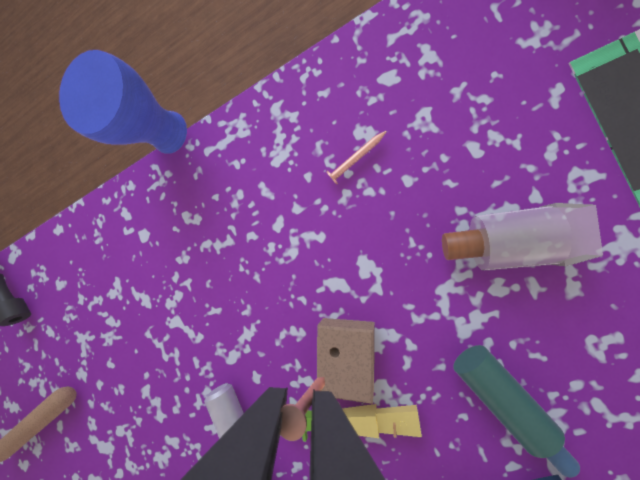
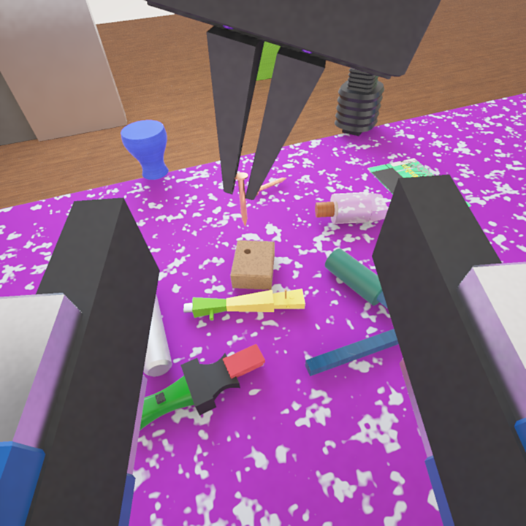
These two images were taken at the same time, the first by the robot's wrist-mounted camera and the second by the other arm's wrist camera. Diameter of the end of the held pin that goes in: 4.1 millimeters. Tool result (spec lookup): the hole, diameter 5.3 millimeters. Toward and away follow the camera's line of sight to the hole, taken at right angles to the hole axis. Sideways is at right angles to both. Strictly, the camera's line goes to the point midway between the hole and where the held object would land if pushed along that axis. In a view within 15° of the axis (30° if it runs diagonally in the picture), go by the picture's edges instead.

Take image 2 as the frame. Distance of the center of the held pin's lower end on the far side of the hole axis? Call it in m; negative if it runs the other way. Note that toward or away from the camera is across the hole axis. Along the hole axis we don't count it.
-0.0001

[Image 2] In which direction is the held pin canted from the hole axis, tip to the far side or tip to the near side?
near side

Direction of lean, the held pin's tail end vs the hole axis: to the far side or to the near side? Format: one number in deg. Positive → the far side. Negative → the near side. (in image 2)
9
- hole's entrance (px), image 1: (334,352)
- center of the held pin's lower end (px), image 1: (323,377)
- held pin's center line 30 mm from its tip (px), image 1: (299,411)
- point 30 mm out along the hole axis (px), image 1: (320,384)
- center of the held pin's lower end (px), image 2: (245,226)
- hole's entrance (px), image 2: (247,251)
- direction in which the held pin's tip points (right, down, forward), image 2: [0.05, 0.79, 0.62]
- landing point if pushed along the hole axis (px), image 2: (247,251)
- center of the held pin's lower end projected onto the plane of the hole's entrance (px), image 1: (334,353)

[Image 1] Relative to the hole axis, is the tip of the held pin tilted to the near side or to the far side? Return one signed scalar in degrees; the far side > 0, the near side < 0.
8

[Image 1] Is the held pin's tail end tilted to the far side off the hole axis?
no
